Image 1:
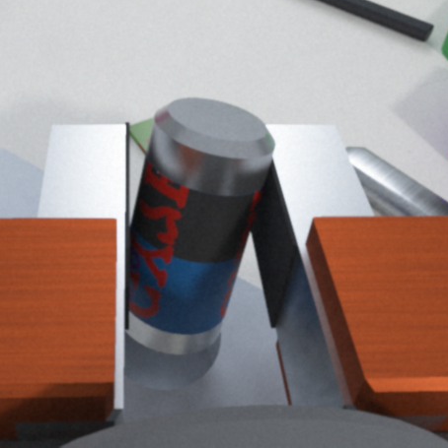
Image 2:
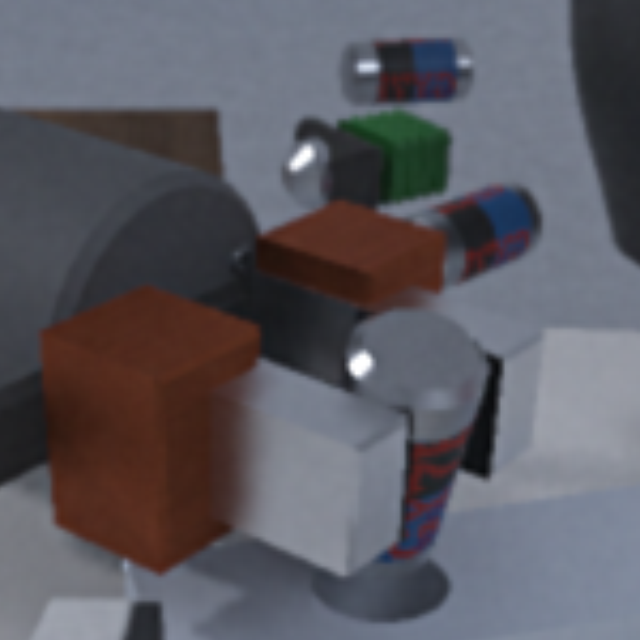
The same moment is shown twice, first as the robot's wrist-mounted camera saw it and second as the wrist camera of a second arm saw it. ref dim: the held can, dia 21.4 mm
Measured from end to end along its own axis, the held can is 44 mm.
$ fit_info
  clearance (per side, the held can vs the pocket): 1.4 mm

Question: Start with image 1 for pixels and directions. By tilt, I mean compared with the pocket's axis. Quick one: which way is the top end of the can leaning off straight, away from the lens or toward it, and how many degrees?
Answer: Away from the lens, 18°
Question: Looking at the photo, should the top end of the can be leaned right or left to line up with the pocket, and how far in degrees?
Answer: Left, 8°
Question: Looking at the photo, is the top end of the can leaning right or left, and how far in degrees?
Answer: Right, 8°
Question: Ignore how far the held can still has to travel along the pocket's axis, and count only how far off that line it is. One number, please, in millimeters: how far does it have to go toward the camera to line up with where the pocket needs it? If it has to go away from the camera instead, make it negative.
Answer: -2.4 mm
